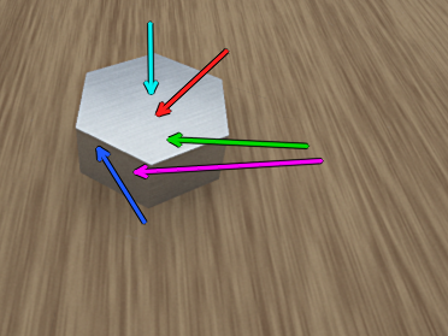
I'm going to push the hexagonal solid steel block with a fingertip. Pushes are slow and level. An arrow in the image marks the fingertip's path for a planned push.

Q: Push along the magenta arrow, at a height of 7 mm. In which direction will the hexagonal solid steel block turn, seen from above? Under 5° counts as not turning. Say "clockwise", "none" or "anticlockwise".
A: clockwise
